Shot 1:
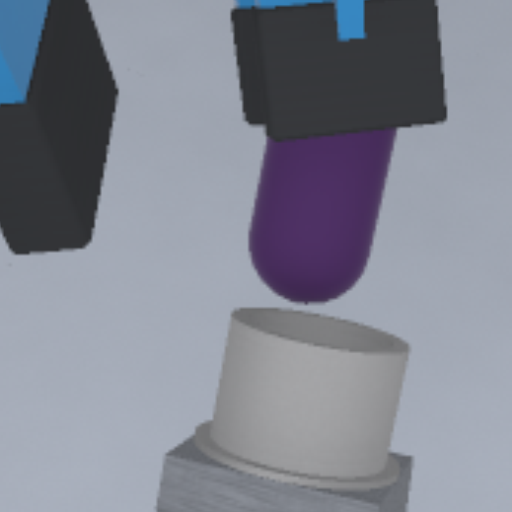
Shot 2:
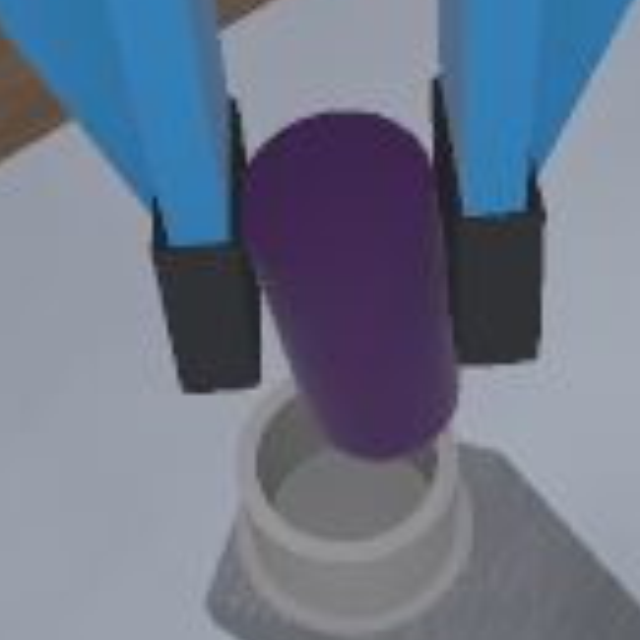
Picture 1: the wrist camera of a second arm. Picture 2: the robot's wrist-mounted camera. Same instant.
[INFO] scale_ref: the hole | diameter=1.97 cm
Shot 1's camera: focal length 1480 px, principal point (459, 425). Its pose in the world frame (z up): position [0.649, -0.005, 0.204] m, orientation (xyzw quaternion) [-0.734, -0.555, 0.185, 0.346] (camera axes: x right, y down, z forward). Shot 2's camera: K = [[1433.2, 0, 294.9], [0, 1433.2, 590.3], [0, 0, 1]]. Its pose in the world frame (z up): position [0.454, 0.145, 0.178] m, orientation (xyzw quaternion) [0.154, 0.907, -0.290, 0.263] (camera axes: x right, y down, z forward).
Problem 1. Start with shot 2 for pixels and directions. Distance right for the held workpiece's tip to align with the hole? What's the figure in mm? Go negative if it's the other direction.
-5.0
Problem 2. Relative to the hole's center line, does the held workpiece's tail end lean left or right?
Left
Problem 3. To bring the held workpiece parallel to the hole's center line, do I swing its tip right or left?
Left
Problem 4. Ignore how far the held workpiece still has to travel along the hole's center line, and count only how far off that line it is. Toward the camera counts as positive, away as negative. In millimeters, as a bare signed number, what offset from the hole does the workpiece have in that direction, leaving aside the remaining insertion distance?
-3.0
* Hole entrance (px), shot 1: (321, 329)
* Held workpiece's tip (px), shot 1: (298, 300)
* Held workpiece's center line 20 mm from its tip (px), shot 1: (327, 156)
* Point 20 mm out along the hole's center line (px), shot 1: (350, 182)
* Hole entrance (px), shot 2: (346, 459)
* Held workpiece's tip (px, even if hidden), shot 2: (389, 419)
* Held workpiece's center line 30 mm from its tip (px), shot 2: (350, 260)
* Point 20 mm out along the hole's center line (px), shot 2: (335, 365)
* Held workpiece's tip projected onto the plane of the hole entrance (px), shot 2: (389, 430)
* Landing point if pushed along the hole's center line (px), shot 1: (294, 318)
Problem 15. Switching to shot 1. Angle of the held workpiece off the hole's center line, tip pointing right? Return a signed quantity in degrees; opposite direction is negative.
-1
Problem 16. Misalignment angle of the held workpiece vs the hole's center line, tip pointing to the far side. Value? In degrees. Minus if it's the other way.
5
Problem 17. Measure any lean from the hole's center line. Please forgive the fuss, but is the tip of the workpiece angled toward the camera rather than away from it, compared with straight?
No
